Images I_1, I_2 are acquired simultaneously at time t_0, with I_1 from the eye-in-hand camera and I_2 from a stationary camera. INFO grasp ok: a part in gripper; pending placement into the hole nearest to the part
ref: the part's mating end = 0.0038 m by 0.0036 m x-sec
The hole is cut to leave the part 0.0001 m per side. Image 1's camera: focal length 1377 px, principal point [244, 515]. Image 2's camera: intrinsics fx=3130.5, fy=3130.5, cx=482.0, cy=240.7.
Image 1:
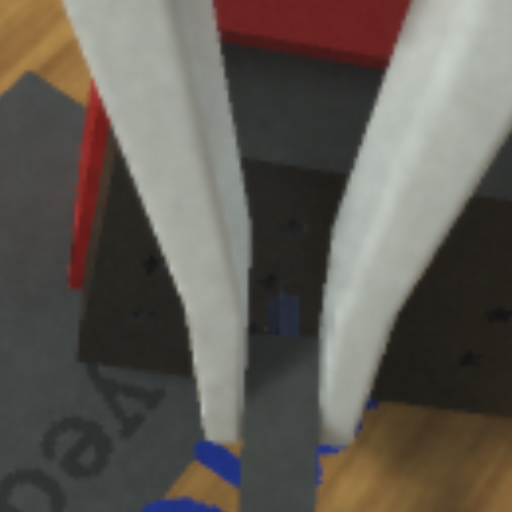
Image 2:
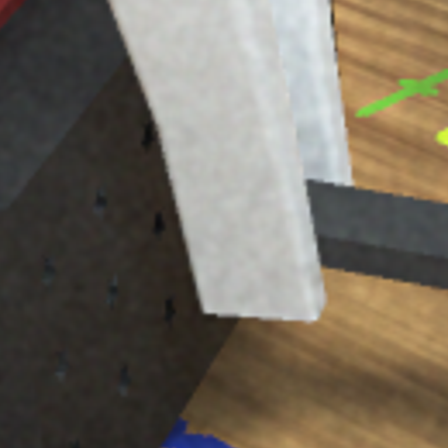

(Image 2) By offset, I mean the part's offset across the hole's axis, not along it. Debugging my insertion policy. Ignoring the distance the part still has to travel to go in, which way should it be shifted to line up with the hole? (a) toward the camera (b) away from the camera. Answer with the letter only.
b
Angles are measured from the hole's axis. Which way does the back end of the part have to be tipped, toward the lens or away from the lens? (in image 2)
Toward the lens
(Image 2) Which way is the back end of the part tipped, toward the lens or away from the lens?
Away from the lens
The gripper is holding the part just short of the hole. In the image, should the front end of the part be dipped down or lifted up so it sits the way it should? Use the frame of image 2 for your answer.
down
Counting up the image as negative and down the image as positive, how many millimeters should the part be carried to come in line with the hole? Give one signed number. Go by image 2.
+0.7 mm
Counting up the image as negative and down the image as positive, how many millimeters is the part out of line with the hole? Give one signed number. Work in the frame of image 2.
-0.7 mm
